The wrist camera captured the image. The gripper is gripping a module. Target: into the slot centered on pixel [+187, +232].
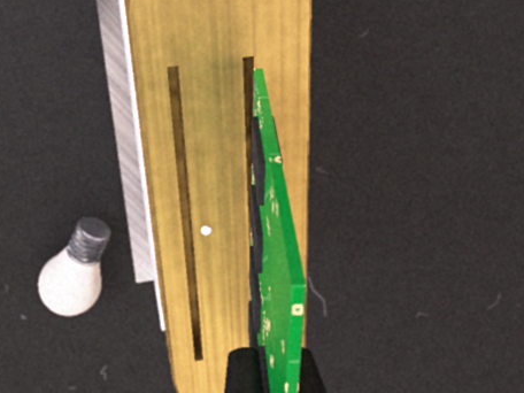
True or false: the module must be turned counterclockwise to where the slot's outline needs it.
True

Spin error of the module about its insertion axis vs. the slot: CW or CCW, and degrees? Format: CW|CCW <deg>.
CW 2.3

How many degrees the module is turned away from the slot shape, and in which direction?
2.3° clockwise

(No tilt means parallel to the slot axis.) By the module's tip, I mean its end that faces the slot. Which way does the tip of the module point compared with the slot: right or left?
Right

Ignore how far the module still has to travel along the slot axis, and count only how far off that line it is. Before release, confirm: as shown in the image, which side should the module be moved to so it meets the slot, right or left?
Left

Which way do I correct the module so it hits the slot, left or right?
left
